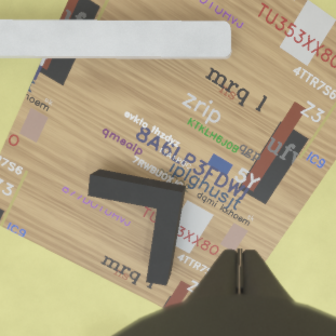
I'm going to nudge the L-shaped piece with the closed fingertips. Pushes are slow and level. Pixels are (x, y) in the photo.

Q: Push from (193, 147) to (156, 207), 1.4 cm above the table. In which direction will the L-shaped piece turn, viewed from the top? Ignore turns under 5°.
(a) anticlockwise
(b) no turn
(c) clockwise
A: b
